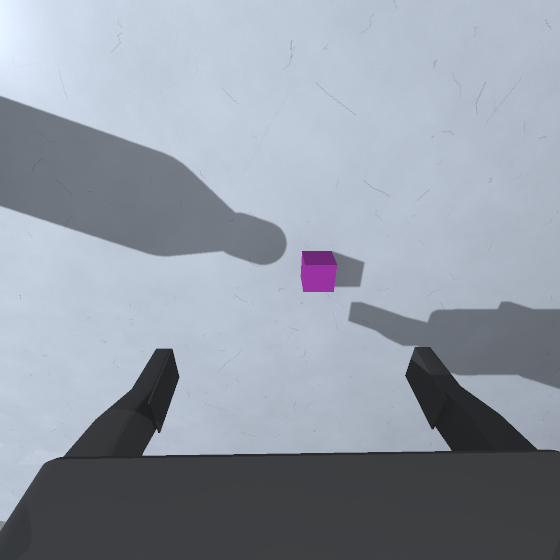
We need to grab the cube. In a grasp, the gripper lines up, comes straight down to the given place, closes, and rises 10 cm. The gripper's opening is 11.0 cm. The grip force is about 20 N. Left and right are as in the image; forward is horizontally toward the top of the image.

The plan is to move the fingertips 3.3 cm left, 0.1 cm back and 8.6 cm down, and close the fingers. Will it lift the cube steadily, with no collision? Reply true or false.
false
